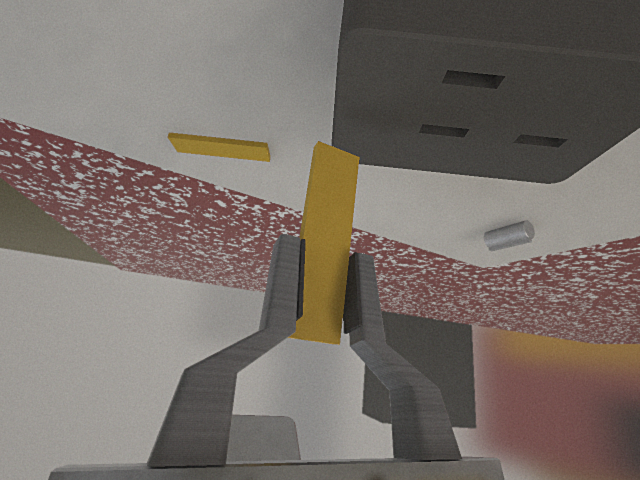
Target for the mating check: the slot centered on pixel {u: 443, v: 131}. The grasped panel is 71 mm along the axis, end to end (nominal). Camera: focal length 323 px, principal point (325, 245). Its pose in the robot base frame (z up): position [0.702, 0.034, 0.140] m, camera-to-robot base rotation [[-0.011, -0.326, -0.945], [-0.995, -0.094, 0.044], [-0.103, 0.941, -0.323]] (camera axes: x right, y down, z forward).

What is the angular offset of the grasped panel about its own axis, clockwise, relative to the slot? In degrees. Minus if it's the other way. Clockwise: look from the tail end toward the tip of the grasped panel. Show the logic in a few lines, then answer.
Across its tip, its midline runs from (316, 143) to (356, 159)
Matched to the slot, that would run from (314, 148) to (359, 154)
So it's rolled about 23° clockwise
Answer: 23
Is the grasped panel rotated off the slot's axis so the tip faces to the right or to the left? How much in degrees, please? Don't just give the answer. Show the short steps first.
Tip at (336, 151)
50 mm back along its center line: (320, 276)
If it were straight, that would be at (323, 276)
The difference has a component of 2.8 px to the left
At about 2.89 px/mm, that's 2.8 / 2.89 = 1.0 mm
Its tail end leans asin(1.0 / 50) = 1° that way, so its tip points to the right
Answer: 1° right
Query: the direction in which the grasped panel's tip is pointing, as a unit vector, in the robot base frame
[0.00, -0.02, -1.00]
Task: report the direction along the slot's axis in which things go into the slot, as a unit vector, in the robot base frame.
[0.00, 0.00, -1.00]
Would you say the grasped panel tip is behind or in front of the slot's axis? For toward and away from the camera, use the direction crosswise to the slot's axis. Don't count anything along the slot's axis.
in front
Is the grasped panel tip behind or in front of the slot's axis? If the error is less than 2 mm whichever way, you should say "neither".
in front
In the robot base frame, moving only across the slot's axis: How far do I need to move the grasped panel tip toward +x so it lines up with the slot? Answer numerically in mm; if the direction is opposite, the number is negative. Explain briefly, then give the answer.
Move to the right ≈ 41.2 mm, along [0.15, -0.99, 0.00]
Move away from the viewer ≈ 8.3 mm, along [-0.99, -0.15, 0.00]
x: 41.2 × 0.15 + 8.3 × -0.99 = -2.0 mm
Answer: -2.0
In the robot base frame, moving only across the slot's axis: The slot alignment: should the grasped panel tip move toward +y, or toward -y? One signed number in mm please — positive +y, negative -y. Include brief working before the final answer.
Move to the right ≈ 41.2 mm, along [0.15, -0.99, 0.00]
Move away from the viewer ≈ 8.3 mm, along [-0.99, -0.15, 0.00]
y: 41.2 × -0.99 + 8.3 × -0.15 = -42.0 mm
Answer: -42.0
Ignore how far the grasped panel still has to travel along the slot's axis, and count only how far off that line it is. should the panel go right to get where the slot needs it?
yes
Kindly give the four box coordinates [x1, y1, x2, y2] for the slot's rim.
[418, 124, 469, 137]
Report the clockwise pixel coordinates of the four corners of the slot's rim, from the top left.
(422, 124), (469, 129), (463, 137), (418, 132)
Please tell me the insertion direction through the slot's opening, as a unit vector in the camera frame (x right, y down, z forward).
[0.10, -0.94, 0.32]
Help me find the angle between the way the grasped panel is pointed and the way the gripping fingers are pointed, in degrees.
14
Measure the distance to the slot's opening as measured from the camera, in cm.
14.7 cm
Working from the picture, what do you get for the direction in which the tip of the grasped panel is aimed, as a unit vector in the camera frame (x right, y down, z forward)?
[0.12, -0.94, 0.32]
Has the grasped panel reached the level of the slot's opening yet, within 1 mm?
no
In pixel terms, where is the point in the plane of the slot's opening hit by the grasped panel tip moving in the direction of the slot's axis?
(340, 119)
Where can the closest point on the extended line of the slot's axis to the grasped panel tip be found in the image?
(444, 163)
